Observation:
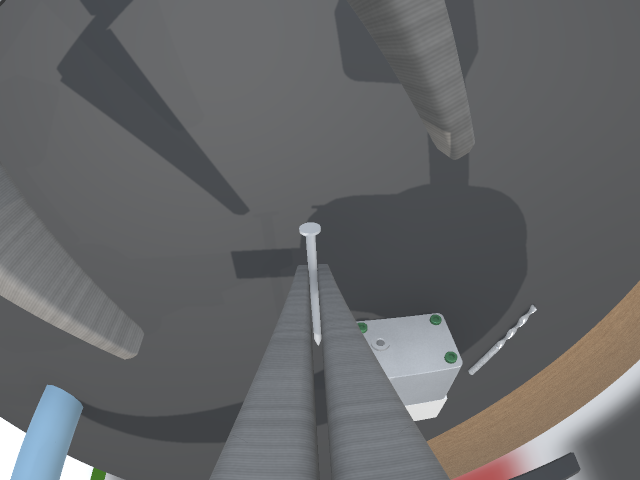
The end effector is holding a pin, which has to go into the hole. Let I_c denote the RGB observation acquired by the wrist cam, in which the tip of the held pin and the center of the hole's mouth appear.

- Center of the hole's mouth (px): (380, 342)
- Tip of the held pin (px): (318, 345)
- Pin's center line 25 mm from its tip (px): (315, 307)
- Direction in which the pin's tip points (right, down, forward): [0.04, 0.83, 0.55]
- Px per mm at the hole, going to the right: 2.1
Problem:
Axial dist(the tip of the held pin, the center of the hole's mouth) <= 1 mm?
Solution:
No
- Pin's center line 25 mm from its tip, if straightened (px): (315, 307)
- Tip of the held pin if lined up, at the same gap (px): (381, 338)
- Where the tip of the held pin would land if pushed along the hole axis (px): (318, 348)
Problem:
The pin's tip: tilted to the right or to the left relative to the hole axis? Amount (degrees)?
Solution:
0°
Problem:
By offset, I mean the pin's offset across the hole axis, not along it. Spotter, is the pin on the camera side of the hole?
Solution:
Yes
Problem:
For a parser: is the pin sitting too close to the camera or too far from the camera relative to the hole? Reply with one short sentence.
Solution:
It is too close to the camera.
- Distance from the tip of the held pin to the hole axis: 28.9 mm
